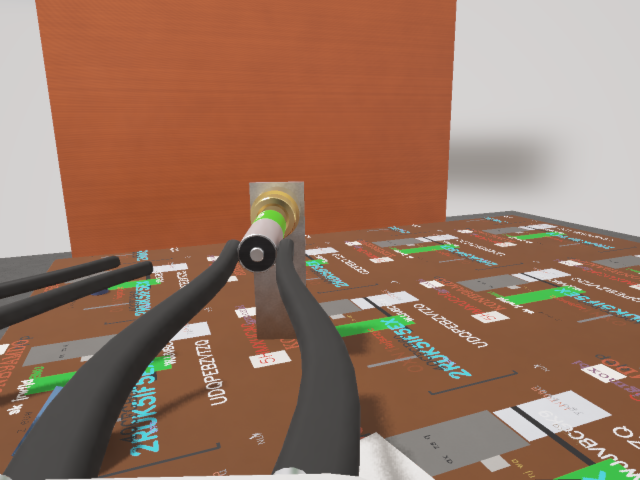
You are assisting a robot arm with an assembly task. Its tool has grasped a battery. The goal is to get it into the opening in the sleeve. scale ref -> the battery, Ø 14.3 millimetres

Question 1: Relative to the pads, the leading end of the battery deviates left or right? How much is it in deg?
0 degrees

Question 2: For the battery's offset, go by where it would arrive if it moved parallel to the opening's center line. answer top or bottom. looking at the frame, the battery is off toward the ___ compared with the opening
top

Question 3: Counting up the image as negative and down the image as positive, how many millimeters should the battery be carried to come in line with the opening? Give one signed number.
+5.7 mm

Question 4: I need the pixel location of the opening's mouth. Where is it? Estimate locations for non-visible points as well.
(272,219)

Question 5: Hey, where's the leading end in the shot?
(270,225)

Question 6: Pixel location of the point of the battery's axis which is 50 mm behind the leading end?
(257,254)

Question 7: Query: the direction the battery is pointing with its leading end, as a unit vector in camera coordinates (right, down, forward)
[-0.01, -0.23, 0.97]

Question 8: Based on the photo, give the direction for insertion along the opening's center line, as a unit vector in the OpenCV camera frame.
[-0.01, -0.23, 0.97]

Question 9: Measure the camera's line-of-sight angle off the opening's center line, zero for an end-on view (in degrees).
12 degrees

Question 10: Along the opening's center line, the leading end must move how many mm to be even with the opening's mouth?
Hard to tell from nearly end-on: roughly 41 to 67 mm. A look from the side would settle it.

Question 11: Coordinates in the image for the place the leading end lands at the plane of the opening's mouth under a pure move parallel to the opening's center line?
(277,209)
